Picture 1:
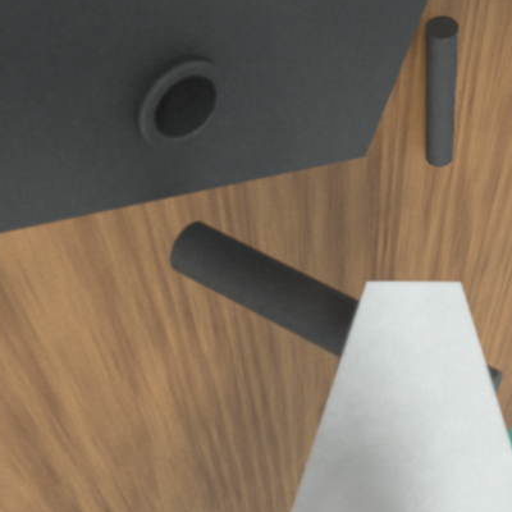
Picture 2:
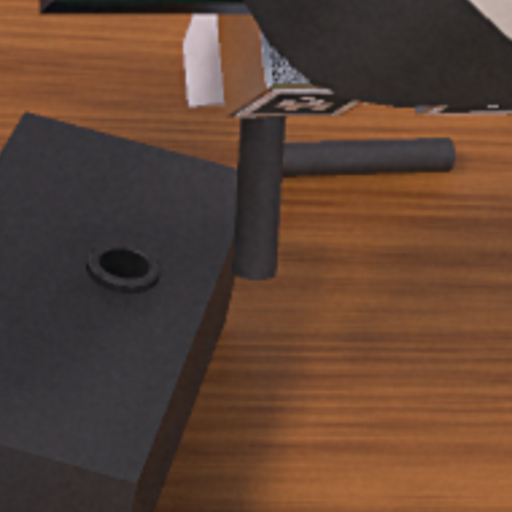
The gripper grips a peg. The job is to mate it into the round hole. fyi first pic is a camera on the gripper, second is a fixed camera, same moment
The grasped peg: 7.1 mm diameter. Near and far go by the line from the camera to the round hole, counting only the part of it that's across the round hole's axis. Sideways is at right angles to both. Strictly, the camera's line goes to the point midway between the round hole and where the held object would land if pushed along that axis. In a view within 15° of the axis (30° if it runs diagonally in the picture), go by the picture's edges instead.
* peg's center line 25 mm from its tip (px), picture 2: (263, 122)
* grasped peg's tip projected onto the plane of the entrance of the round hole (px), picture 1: (180, 237)
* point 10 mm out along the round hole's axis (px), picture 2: (134, 210)
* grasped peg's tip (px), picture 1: (189, 246)
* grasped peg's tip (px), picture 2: (254, 272)
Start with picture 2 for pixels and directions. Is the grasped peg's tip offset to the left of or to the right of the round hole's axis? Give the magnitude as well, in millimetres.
right, 20.4 mm
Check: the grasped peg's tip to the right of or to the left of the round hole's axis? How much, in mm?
right, 20.4 mm
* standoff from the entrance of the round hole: 1.9 mm
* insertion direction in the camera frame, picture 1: [-0.70, -0.60, 0.39]
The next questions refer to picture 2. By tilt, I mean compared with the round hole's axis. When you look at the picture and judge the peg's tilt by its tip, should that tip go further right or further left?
The tip should go further left.
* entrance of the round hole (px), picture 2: (124, 262)
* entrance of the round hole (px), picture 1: (187, 108)
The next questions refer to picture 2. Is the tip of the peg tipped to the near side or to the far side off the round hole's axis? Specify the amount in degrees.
near side, 13°
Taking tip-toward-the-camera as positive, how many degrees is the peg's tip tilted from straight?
13 degrees
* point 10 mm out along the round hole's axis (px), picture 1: (241, 157)
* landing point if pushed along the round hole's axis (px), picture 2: (252, 281)
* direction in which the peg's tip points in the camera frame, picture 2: [-0.05, 0.95, 0.30]
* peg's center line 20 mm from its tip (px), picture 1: (317, 312)
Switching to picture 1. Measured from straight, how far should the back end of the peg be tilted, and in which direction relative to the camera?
2°, toward the camera
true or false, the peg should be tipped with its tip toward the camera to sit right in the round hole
false
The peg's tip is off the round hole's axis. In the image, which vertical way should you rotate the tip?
Up
